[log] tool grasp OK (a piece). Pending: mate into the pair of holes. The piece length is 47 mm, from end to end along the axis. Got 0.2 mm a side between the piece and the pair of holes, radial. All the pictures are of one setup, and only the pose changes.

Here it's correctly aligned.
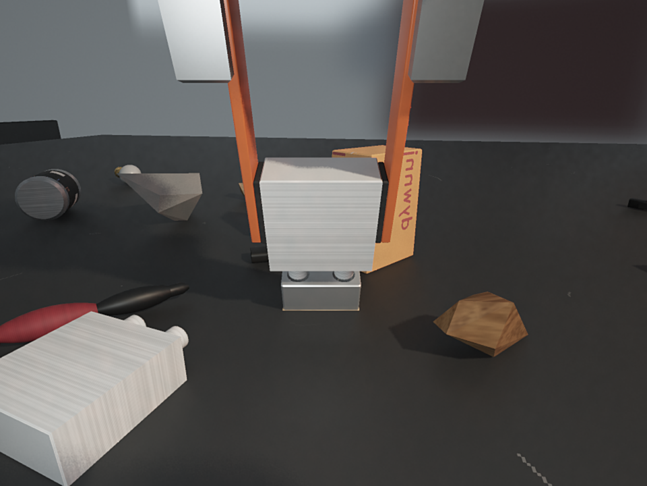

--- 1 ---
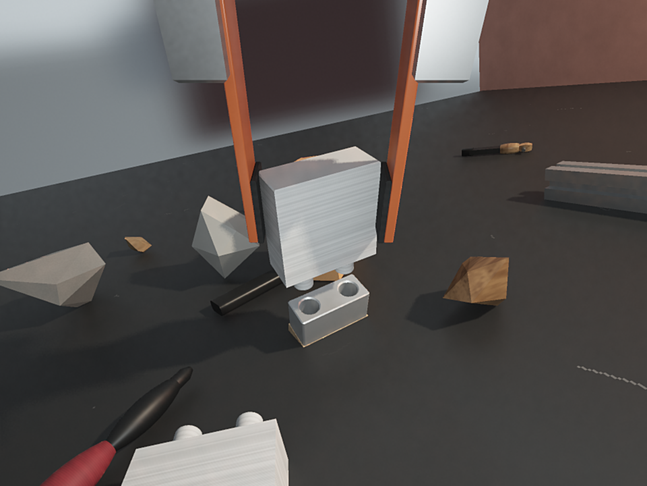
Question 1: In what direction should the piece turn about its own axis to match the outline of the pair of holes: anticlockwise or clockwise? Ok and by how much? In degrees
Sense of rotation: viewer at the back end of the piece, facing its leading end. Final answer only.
2° anticlockwise
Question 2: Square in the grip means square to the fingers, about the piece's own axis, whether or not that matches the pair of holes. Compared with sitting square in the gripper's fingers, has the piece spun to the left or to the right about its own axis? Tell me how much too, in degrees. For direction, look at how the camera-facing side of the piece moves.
28° right
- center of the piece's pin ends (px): [324, 276]
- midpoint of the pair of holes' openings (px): [329, 296]
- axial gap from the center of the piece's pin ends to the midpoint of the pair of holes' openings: 7.8 mm

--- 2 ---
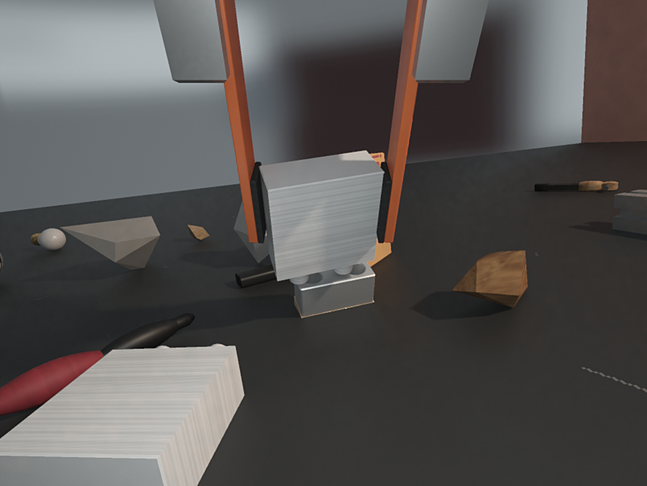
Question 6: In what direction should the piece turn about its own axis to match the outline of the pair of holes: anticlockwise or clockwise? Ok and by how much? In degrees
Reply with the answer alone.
1° clockwise
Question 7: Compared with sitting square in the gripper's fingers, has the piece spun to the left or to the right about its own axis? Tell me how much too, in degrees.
17° right
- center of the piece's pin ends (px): [321, 273]
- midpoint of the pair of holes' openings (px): [333, 272]
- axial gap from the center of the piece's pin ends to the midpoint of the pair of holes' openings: 0.7 mm

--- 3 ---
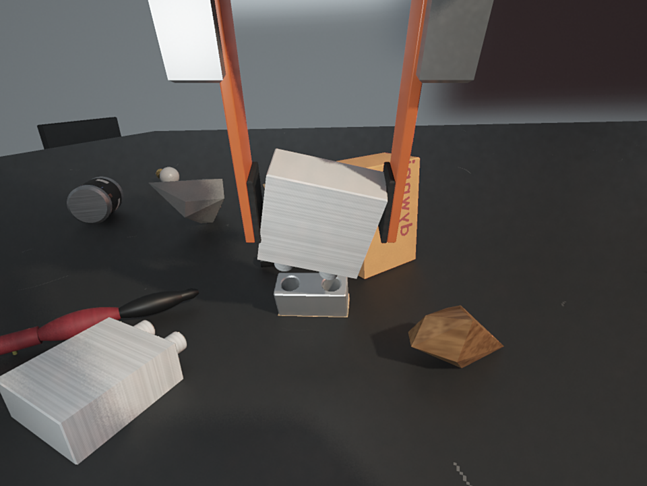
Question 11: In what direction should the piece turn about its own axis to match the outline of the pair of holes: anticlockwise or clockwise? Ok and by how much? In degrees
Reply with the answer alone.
0°
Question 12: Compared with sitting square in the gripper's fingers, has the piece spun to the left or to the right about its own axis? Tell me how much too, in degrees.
5° left
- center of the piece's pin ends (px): [305, 269]
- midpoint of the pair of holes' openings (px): [310, 283]
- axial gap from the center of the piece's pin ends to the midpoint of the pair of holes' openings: 13.5 mm
